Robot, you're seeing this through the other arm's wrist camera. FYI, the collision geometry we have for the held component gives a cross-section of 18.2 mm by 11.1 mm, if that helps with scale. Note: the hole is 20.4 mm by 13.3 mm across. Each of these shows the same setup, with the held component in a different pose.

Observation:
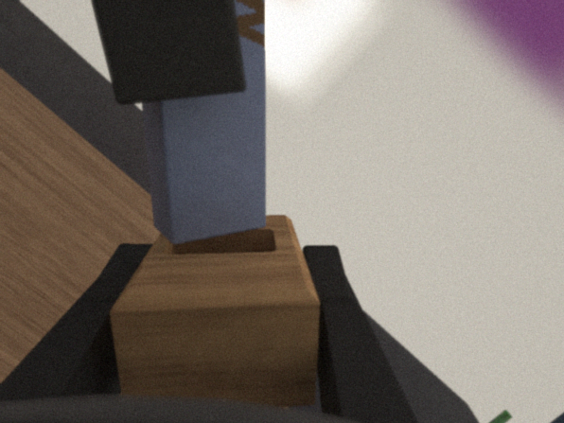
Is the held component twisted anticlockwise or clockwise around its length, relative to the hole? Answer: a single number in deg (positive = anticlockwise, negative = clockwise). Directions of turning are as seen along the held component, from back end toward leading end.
+28

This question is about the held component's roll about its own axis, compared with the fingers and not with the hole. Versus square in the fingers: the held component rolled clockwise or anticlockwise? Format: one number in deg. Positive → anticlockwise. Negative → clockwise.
+28

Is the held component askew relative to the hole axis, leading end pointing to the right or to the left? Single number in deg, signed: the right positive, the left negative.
0

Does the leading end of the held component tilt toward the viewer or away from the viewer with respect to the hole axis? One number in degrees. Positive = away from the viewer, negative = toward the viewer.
+1
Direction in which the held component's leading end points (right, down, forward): [-0.03, 0.94, 0.33]

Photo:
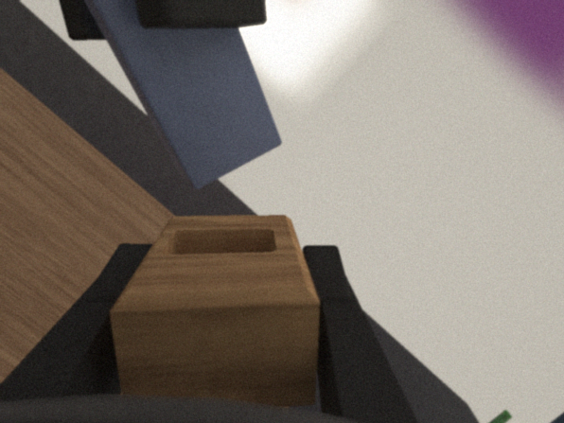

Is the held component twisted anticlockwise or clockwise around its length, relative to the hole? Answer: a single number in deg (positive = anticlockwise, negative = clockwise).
+21

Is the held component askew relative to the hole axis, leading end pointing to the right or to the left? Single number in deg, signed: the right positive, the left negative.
+22

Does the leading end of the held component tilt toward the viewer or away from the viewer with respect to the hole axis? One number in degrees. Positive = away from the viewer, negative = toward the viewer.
+10
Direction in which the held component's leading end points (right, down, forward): [0.32, 0.80, 0.51]

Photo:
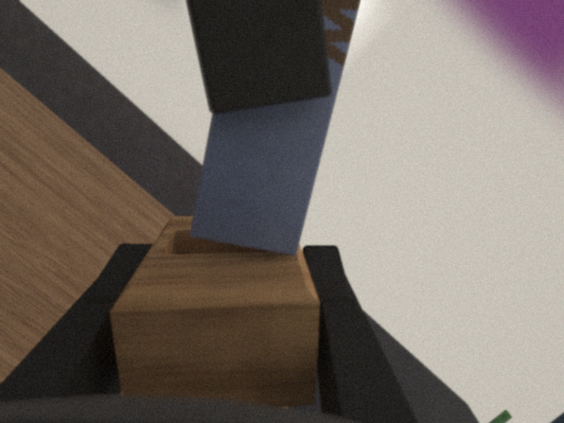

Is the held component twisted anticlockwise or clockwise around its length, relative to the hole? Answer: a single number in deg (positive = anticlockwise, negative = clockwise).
+2

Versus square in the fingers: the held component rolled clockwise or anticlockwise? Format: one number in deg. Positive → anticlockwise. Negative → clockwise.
0

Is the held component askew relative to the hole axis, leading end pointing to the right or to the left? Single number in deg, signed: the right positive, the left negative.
-13

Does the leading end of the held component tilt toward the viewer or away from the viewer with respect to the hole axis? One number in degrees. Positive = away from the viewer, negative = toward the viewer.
-3
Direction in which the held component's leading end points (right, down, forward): [-0.24, 0.94, 0.22]

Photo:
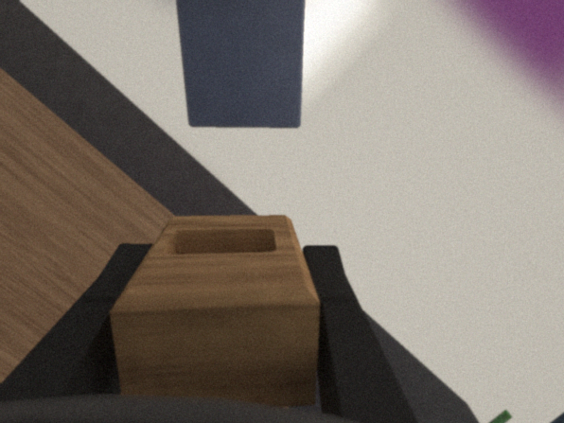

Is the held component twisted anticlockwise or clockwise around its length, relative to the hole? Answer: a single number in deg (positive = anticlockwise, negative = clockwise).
0

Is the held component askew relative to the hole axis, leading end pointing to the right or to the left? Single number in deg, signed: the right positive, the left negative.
+1

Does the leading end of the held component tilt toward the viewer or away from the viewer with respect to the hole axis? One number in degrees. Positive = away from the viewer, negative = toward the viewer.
+11
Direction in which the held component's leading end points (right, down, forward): [-0.04, 0.87, 0.49]

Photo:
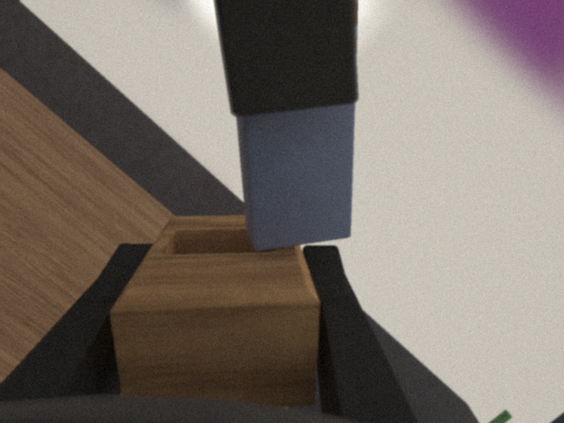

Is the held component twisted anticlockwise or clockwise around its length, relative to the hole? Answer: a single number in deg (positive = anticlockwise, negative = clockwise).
+8

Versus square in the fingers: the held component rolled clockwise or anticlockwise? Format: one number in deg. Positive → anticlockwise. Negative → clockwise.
+8

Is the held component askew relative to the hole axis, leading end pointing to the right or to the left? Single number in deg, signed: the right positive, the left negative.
+3

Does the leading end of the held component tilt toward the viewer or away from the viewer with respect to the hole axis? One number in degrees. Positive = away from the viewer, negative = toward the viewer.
+6
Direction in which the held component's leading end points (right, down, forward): [0.02, 0.91, 0.42]

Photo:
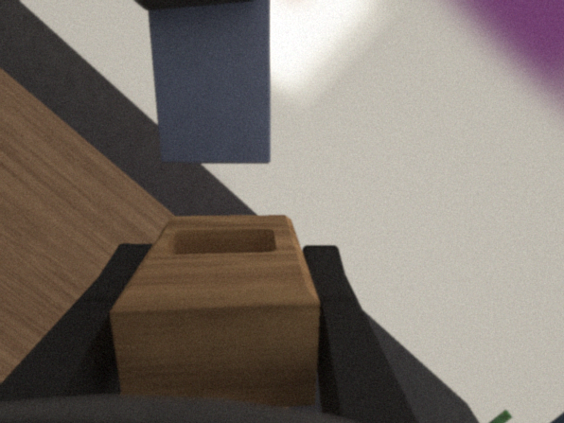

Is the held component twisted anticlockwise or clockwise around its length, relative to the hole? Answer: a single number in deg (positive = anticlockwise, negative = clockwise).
0

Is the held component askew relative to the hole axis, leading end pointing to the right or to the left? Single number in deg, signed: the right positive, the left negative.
0

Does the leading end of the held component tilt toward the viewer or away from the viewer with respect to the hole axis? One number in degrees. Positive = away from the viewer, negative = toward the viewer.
0
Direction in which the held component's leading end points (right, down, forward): [-0.03, 0.95, 0.32]
